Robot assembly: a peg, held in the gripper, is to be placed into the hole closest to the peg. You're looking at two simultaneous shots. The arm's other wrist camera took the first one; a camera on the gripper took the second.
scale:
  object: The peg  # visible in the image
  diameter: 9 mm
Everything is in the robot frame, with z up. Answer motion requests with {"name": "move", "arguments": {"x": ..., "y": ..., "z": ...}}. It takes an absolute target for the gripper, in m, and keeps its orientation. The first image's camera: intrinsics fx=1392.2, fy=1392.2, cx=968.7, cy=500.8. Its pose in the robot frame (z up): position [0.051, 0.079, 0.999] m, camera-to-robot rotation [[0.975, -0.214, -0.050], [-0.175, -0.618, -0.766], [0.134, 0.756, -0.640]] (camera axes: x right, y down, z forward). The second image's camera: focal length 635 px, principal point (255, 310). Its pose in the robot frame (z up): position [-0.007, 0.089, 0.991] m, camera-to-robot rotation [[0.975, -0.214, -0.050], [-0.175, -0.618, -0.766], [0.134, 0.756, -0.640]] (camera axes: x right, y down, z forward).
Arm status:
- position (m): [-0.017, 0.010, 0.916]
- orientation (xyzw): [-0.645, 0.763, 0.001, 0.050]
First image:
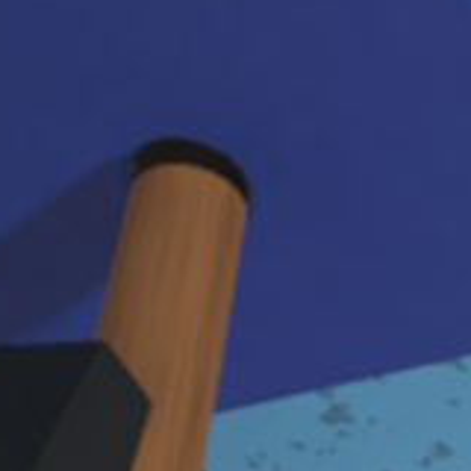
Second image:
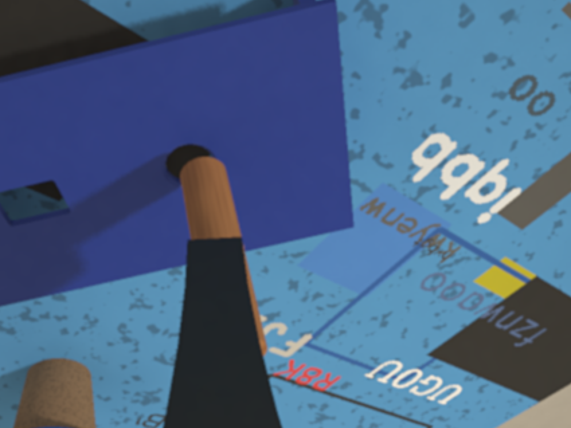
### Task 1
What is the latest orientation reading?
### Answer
[-0.645, 0.763, 0.001, 0.050]
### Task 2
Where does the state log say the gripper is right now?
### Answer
[-0.017, 0.010, 0.916]
